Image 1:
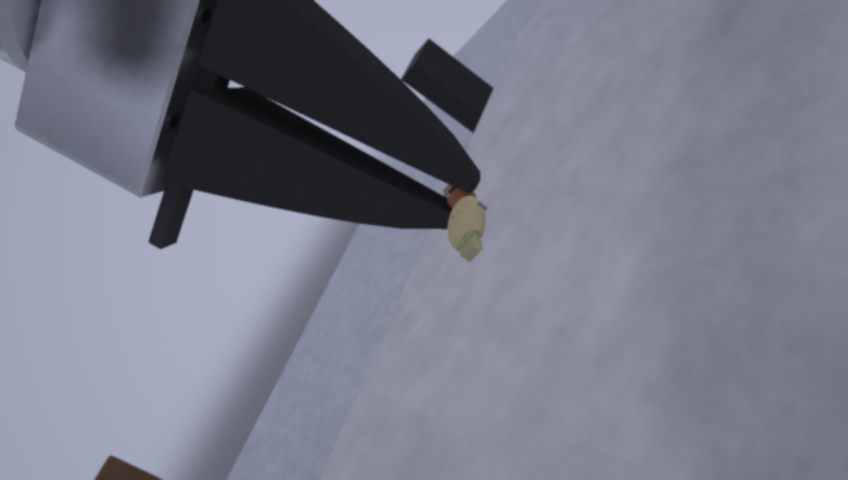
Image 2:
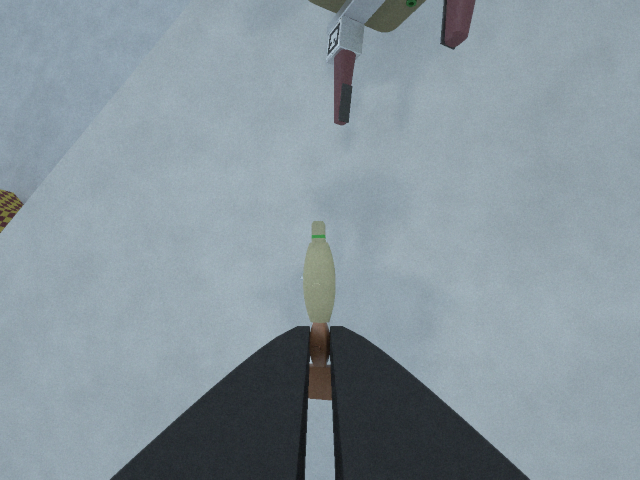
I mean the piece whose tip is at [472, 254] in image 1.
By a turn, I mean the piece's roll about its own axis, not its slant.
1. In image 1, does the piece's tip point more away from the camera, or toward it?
toward
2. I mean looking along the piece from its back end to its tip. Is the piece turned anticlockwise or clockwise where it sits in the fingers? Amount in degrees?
anticlockwise, 16 degrees
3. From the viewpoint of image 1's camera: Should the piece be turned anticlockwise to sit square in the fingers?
yes
